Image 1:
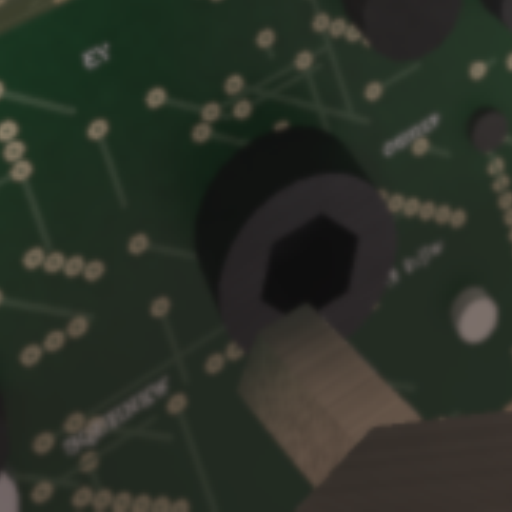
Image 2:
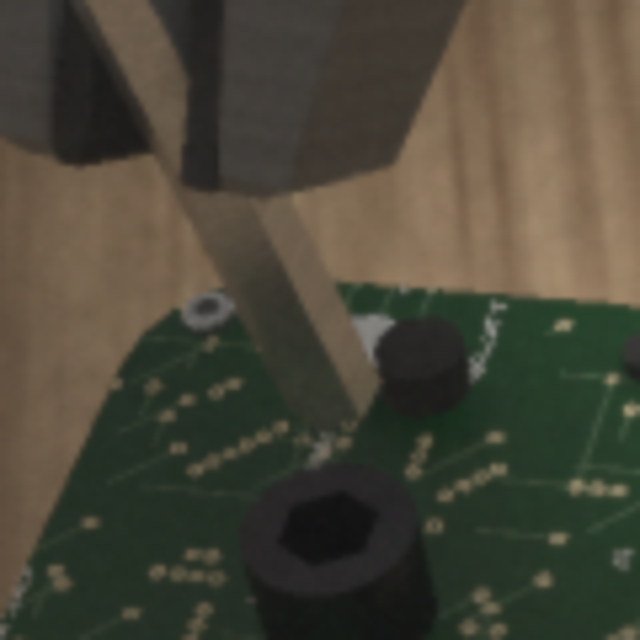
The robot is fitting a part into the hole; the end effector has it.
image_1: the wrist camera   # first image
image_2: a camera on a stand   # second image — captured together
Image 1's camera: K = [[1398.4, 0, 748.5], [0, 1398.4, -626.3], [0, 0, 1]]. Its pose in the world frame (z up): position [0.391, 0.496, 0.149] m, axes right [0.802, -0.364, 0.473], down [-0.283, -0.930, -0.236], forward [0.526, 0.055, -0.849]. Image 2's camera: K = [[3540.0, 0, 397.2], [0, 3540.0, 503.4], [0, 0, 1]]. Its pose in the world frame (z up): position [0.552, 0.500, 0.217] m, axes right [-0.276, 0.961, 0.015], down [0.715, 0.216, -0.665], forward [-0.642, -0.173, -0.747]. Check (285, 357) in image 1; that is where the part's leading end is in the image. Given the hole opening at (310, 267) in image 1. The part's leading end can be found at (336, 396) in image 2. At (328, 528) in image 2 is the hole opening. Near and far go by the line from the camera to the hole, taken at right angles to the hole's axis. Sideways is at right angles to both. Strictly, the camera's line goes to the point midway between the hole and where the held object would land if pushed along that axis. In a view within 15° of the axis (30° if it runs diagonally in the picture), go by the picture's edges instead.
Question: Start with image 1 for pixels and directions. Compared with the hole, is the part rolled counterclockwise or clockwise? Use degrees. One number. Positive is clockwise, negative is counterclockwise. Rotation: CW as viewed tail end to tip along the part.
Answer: 9
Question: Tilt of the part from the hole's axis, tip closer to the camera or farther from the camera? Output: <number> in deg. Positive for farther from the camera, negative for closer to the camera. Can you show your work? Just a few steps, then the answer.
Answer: If it were straight, the part would be seen about 33° from end-on
It's seen about 40° from end-on
Its tail end leans 40 - 33 = 7° farther from the camera, so its tip points closer to the camera
So: -7
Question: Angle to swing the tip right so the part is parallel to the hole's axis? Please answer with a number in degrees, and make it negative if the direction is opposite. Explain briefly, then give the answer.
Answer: Tip at (285, 357)
10 mm back along its center line: (360, 441)
If it were straight, that would be at (328, 449)
The difference has a component of 32.7 px right
At about 20.85 px/mm, that's 32.7 / 20.85 = 1.6 mm
Its tail end leans asin(1.6 / 10) = 9° that way, so its tip points left
So: 9
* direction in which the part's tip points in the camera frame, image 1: [-0.68, 0.02, 0.73]
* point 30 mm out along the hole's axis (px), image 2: (245, 194)
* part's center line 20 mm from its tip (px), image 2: (238, 207)
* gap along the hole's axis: 8.9 mm
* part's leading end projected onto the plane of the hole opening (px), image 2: (357, 489)
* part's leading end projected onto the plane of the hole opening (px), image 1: (252, 289)
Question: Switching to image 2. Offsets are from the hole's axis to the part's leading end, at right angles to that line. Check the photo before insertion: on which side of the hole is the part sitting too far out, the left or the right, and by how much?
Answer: The right, 2.6 mm
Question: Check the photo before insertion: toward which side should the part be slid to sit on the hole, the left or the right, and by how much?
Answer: The left, 2.6 mm
